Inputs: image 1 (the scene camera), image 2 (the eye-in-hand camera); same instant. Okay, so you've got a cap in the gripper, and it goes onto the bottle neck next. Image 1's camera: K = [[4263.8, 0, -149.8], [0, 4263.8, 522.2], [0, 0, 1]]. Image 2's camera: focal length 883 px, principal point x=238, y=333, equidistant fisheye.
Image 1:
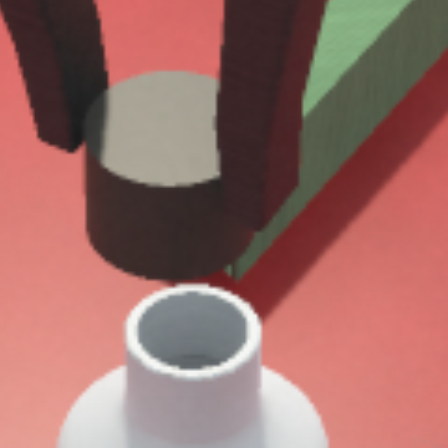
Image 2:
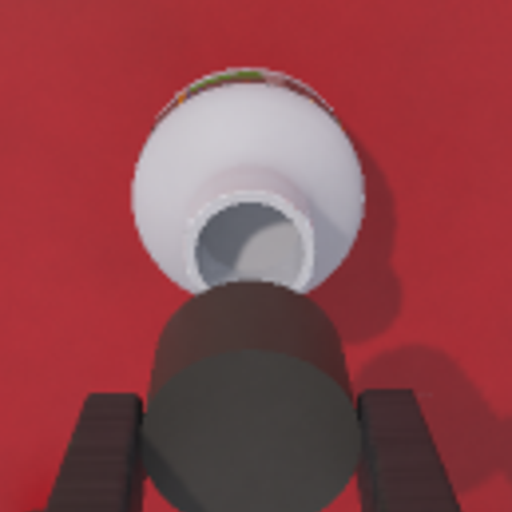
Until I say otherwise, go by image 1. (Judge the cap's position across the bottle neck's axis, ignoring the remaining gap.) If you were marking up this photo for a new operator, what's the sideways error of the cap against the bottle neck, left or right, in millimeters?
Left, 3.1 mm
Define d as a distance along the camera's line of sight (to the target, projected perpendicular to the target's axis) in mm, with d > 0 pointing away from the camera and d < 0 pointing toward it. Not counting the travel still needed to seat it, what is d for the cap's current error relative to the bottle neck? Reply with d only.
-4.2
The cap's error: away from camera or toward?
Toward the camera.
